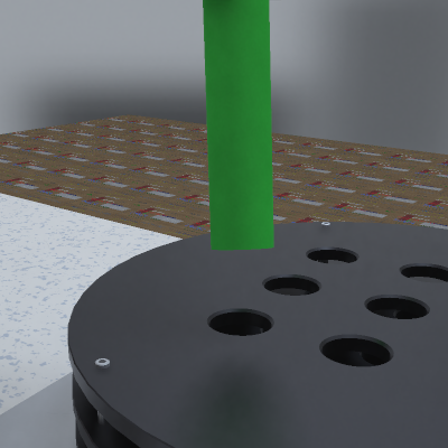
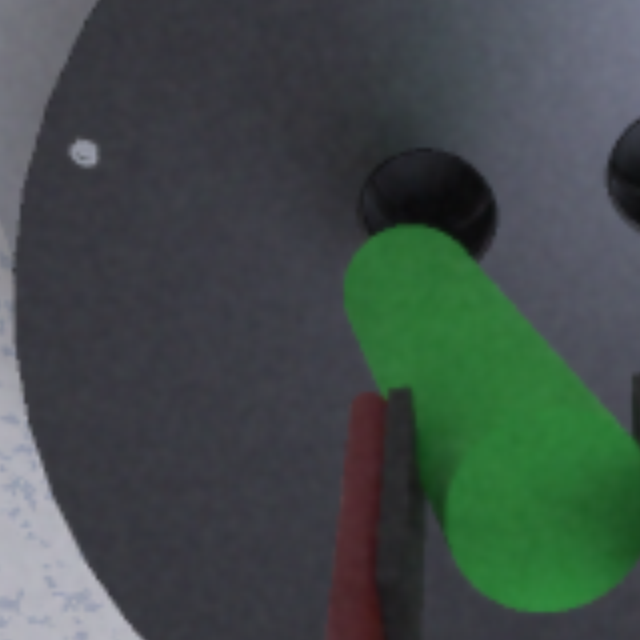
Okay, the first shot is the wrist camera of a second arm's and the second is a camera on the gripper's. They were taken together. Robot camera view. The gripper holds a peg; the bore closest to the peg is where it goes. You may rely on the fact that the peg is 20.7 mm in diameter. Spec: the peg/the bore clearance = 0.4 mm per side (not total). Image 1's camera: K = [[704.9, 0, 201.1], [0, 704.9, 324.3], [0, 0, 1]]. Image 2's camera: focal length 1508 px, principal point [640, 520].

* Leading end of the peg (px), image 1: [242, 248]
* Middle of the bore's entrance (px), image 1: [240, 321]
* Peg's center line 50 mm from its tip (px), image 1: [238, 90]
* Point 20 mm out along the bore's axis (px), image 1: [242, 267]
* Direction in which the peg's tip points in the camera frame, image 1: [0.04, 0.99, 0.15]
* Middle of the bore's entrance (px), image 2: [427, 216]
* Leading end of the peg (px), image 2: [411, 293]
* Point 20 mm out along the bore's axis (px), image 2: [424, 264]
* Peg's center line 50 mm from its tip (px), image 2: [468, 381]
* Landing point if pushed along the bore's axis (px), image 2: [416, 224]
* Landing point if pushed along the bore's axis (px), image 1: [240, 324]
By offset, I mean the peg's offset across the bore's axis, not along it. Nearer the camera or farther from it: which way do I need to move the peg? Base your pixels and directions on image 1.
Farther from it.
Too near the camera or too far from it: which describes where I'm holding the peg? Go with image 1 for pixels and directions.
Too near the camera.
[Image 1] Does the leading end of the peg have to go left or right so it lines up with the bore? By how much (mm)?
0.0 mm
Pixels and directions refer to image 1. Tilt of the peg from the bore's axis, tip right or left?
Right
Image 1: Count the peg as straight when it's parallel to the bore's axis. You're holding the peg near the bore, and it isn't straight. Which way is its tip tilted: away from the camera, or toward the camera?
toward
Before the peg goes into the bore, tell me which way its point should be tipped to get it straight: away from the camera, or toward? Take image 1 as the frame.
Away
